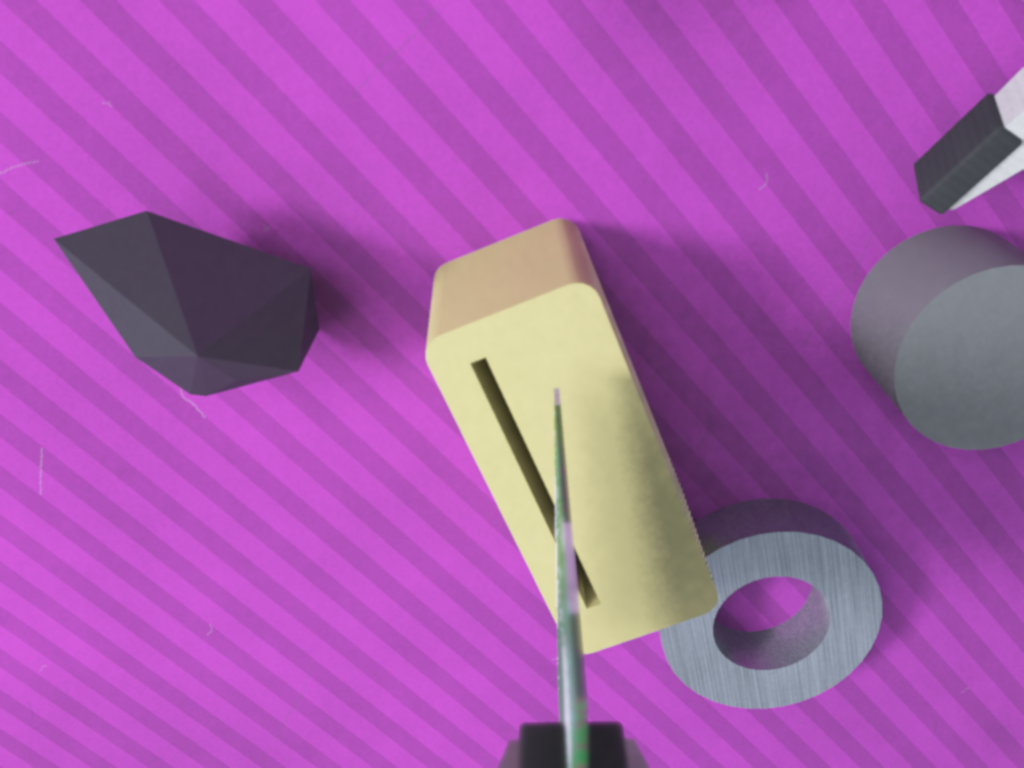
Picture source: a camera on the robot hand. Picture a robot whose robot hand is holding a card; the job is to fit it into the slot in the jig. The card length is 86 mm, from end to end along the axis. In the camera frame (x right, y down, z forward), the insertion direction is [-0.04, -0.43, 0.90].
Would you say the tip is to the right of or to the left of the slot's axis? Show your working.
Tip at (558, 542), slot at (539, 491)
Gap along the axis ≈ 14.0 mm
Pushed straight in, it lands at (552, 497)
Its miss has a component of 12.4 px right
Scale that way ≈ 5.59 px/mm
Offset = 12.4 / 5.59 = 2.2 mm
=> right
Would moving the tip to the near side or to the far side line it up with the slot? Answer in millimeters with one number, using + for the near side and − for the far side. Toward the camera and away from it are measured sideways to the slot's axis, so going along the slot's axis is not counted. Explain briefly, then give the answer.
Tip at (558, 542), slot at (539, 491)
Gap along the axis ≈ 14.0 mm
Pushed straight in, it lands at (552, 497)
Its miss has a component of 7.8 px to the far side
Scale that way ≈ 4.75 px/mm
Offset = 7.8 / 4.75 = 1.6 mm
=> +1.6
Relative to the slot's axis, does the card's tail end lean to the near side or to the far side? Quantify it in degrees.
10° to the near side
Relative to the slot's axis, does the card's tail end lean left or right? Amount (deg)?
2° left
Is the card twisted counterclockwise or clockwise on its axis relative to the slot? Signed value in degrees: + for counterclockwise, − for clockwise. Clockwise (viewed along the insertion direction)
-21
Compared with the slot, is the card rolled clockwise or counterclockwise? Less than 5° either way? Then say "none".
clockwise
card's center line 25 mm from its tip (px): (562, 617)
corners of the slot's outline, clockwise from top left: (469, 363), (485, 357), (601, 603), (586, 608)
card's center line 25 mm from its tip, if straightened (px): (571, 643)
